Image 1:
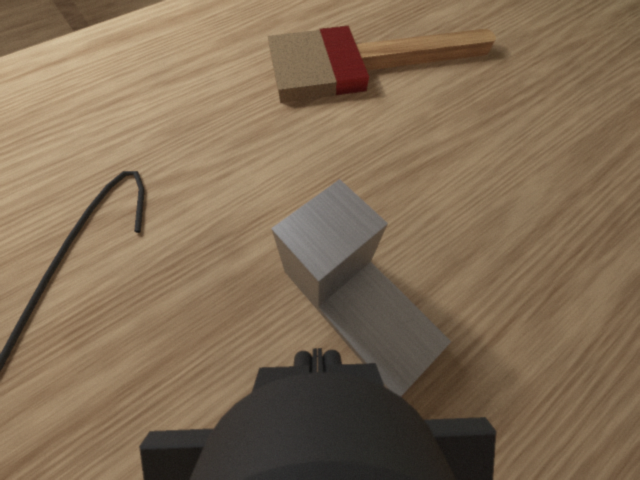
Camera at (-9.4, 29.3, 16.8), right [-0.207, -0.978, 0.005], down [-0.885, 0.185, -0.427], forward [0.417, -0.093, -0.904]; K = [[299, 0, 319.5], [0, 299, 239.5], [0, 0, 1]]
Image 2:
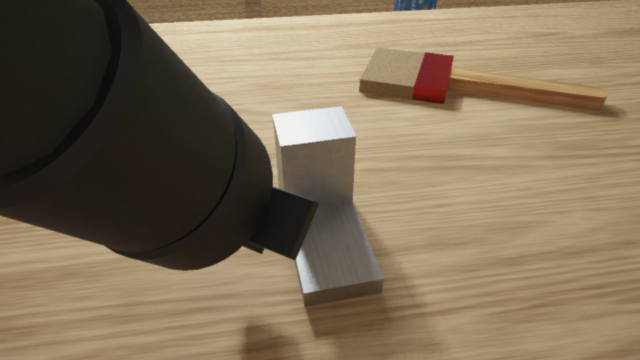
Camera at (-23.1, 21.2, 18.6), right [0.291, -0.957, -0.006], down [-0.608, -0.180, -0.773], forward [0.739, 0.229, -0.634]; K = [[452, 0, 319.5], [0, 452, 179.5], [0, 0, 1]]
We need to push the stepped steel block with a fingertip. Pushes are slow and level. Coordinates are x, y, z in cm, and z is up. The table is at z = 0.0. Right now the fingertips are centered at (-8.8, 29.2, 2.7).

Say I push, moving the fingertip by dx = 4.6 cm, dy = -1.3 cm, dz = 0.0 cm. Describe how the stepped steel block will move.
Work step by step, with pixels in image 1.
The push goes from (317, 366) to (323, 263).
In image 1, it goes mostly up.
The center of mass is at (342, 272). Projected to the push's height, it's at (343, 268).
The push's line passes left of the center of mass.
Pushing up, left of the center of mass, turns it clockwise.
Answer: It slides, and turns clockwise by about 25° (seen from above).
